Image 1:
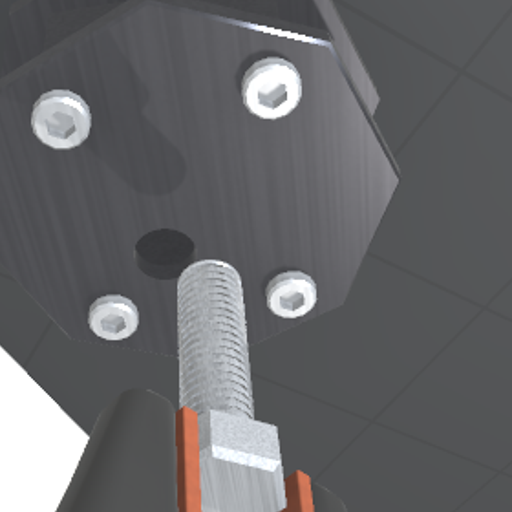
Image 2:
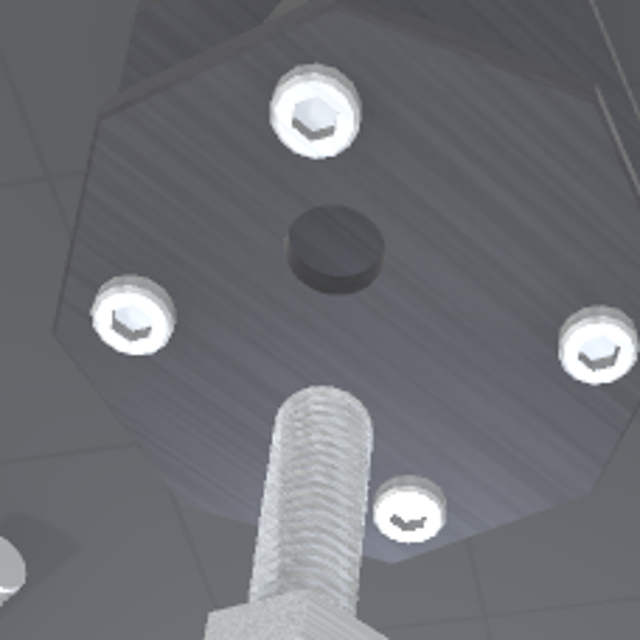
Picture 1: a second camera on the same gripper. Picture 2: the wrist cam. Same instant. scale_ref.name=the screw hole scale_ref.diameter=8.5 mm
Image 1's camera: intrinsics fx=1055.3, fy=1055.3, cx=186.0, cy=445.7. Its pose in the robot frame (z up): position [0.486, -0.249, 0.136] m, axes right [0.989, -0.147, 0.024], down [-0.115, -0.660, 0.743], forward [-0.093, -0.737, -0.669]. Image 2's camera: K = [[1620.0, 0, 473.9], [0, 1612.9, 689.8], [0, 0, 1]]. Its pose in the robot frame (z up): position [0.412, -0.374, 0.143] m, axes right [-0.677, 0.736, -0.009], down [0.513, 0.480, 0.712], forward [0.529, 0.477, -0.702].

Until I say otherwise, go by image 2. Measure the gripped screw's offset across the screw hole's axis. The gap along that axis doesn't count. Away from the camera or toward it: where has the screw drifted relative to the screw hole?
Away from it
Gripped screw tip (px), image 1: [209, 284]
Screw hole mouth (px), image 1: [165, 254]
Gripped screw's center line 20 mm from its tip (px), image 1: [216, 402]
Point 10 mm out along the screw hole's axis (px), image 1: [166, 303]
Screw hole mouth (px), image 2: [335, 251]
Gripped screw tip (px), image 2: [324, 424]
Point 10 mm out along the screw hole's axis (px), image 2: [326, 316]
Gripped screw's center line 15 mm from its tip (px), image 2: [309, 543]
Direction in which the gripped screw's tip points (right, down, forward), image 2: [0.01, -0.71, 0.70]
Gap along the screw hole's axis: 13 mm
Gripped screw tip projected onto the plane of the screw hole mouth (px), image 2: [336, 332]
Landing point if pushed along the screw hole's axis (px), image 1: [205, 217]
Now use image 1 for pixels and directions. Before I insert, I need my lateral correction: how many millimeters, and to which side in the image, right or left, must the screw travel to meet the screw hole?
5 mm, left
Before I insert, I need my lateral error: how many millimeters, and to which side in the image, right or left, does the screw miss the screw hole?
5 mm, right
